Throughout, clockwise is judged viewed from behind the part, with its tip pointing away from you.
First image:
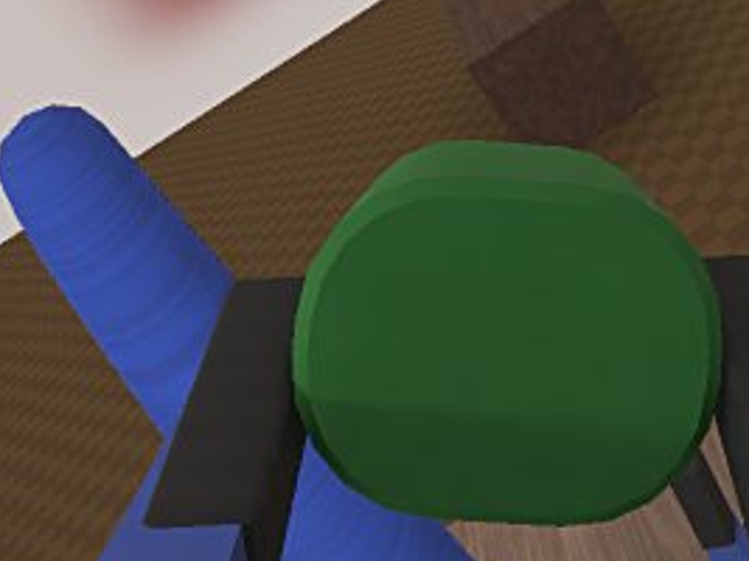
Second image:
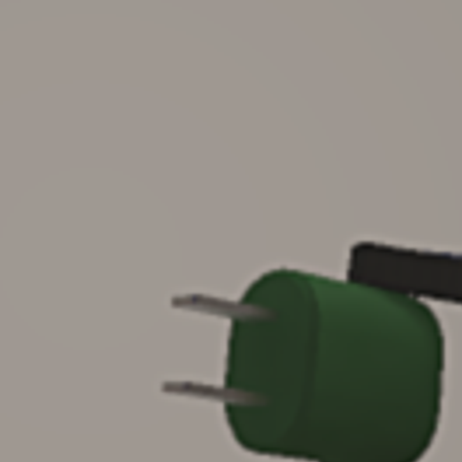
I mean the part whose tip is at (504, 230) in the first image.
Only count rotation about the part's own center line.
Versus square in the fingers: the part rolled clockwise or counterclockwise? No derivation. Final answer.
Clockwise
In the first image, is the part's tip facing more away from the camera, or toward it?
Away
